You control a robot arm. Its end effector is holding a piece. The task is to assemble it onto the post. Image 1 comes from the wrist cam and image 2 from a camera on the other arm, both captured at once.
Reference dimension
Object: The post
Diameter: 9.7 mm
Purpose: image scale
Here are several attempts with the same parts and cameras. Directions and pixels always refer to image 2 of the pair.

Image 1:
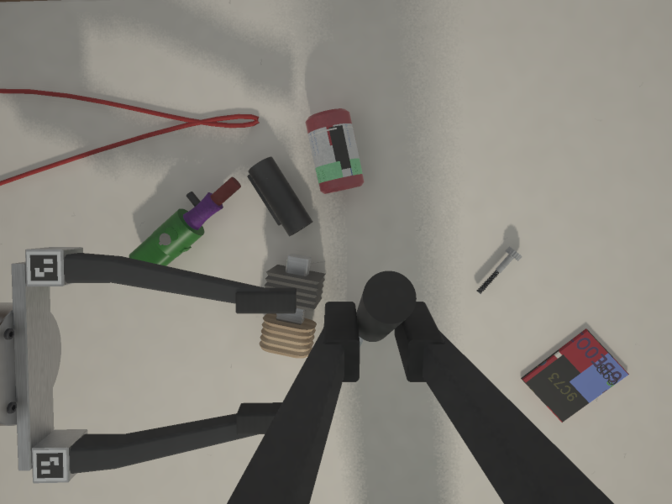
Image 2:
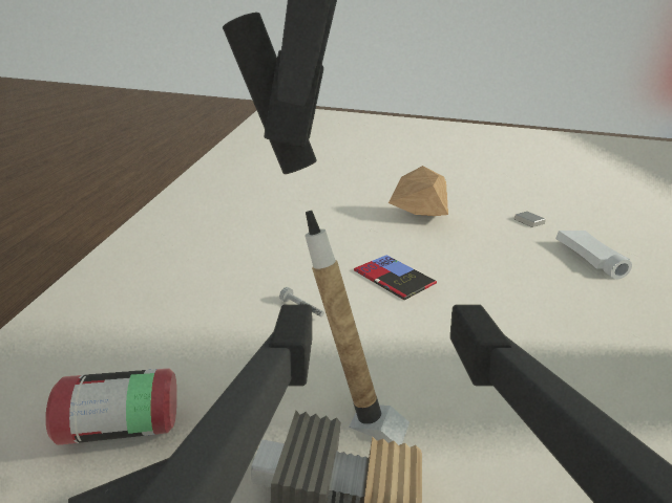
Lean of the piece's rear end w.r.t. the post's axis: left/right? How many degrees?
6° left
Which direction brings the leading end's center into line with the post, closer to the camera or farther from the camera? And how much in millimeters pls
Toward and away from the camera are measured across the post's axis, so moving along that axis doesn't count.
1 mm farther
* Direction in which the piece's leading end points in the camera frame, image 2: [0.35, 0.89, 0.31]
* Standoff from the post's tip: 18 mm

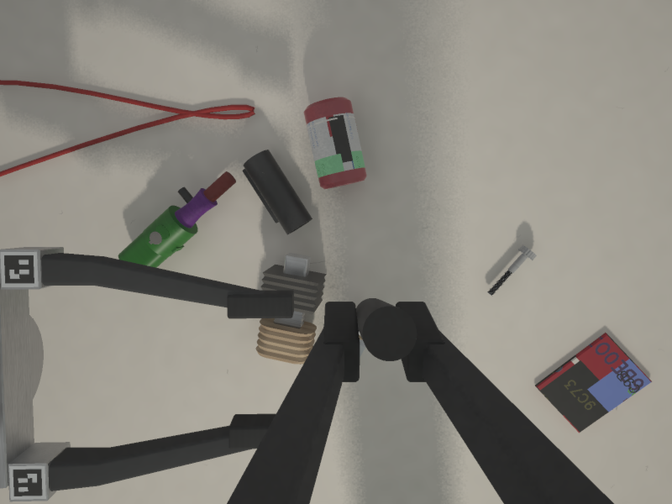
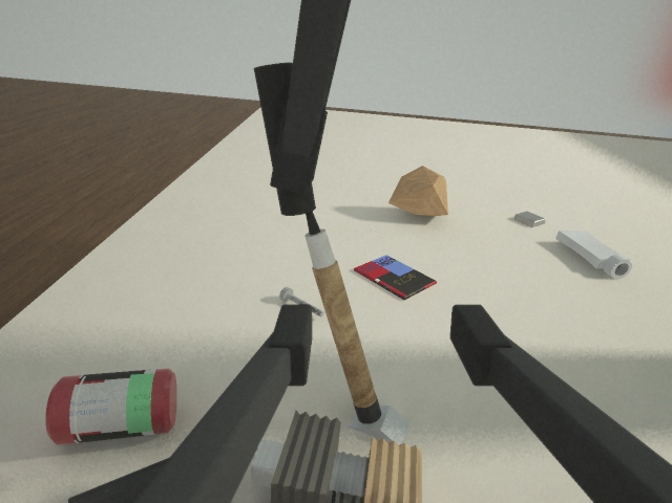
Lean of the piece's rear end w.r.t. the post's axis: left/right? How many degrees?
7° right
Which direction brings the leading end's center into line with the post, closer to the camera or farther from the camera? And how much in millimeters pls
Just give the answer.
1 mm closer
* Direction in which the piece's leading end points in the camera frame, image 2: [0.14, 0.94, 0.32]
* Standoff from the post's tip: 1 mm

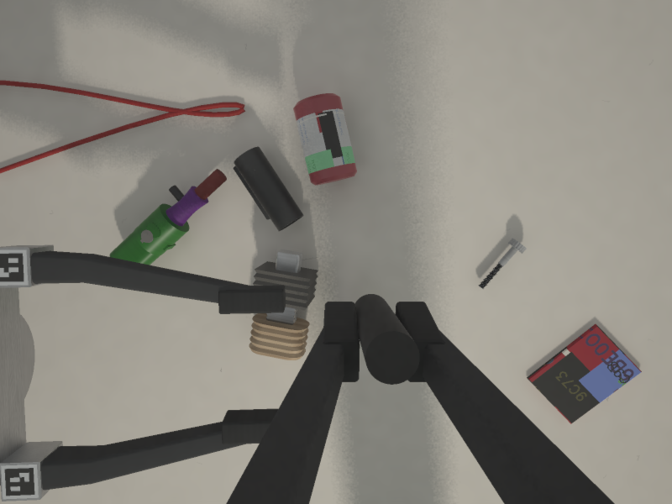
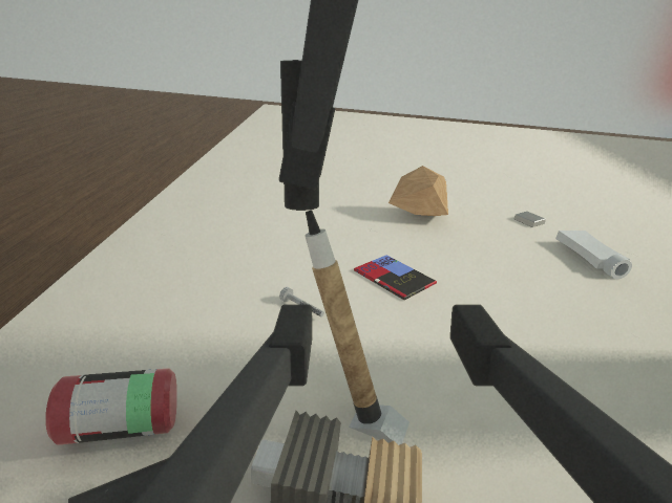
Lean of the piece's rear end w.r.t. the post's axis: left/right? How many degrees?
15° right
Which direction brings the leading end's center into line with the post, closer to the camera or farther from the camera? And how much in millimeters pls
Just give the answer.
3 mm closer
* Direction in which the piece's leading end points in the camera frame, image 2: [-0.01, 0.95, 0.31]
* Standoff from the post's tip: 2 mm

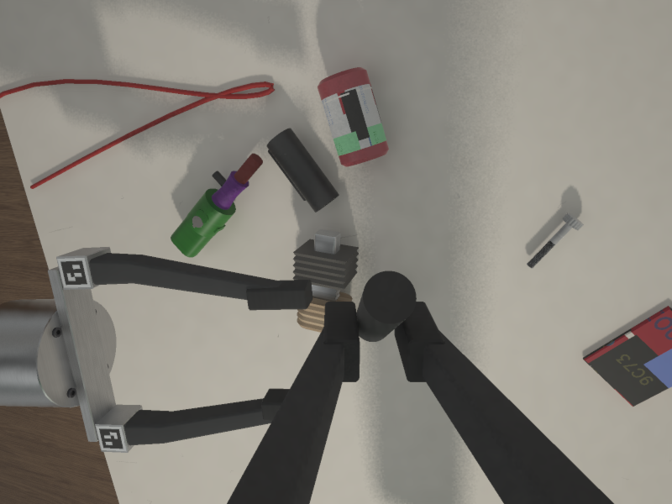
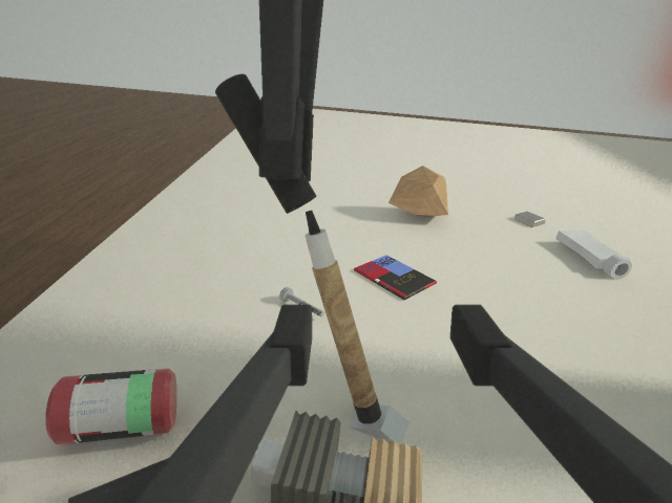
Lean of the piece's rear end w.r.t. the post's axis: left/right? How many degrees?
14° left
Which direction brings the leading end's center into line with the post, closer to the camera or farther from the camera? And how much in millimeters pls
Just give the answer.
1 mm closer
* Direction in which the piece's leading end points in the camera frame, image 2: [0.50, 0.86, 0.06]
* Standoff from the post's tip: 3 mm
